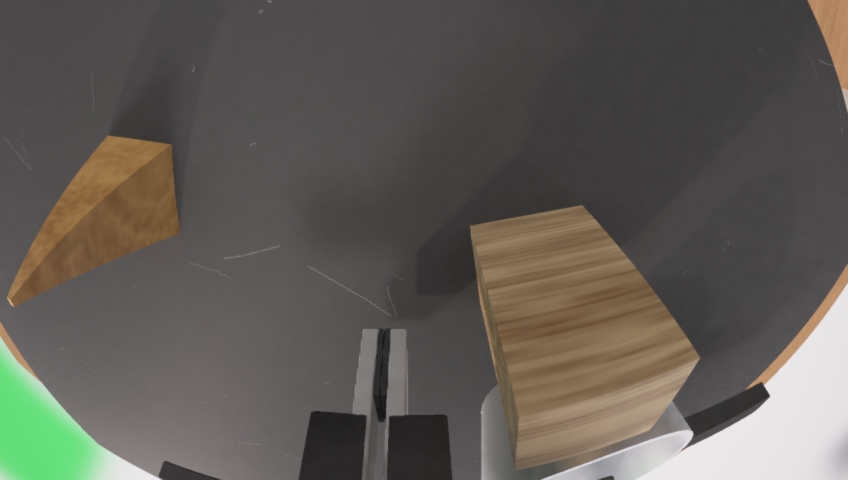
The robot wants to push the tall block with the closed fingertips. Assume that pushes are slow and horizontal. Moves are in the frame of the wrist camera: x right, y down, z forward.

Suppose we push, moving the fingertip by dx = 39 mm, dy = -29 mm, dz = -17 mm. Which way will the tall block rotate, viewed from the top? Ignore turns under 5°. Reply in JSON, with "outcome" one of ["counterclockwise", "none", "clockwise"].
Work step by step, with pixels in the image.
The push goes from (386, 345) to (512, 267).
In the image, it goes mostly right.
The center of mass is at (560, 324). Projected to the push's height, it's at (541, 283).
The push's line passes above the center of mass.
Pushing right, above the center of mass, turns it clockwise.
Answer: {"outcome": "clockwise"}
